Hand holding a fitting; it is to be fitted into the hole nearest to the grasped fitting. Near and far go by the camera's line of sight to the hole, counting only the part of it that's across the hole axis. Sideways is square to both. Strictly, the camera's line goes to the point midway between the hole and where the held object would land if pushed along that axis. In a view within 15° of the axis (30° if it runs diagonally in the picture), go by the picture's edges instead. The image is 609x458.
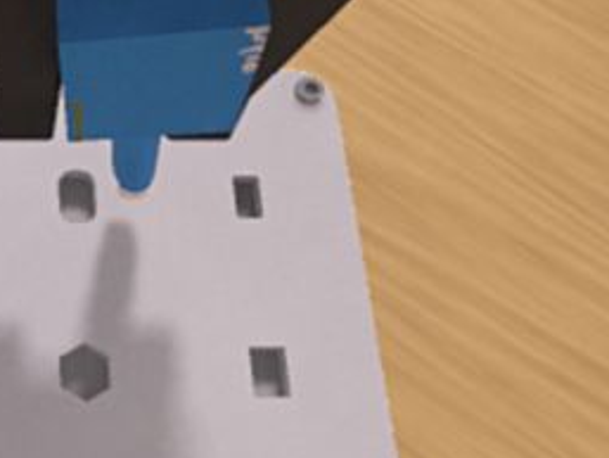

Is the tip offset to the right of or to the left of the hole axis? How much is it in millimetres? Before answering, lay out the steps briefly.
Tip at (132, 175), hole at (77, 196)
Gap along the axis ≈ 9.8 mm
Pushed straight in, it lands at (122, 196)
Its miss has a component of 42.1 px to the right
Scale that way ≈ 5.22 px/mm
Offset = 42.1 / 5.22 = 8.1 mm
So: right, 8.1 mm
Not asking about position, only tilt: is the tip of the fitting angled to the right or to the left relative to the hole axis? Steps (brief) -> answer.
Tip at (132, 175)
30 mm back along its center line: (140, 87)
If it were straight, that would be at (173, 87)
The difference has a component of 31.0 px to the left
At about 7.05 px/mm, that's 31.0 / 7.05 = 4.4 mm
Its rear end leans asin(4.4 / 30) = 8° that way, so its tip points to the right
So: right
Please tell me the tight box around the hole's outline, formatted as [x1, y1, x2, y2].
[58, 170, 97, 223]
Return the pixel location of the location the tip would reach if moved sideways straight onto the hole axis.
(84, 175)
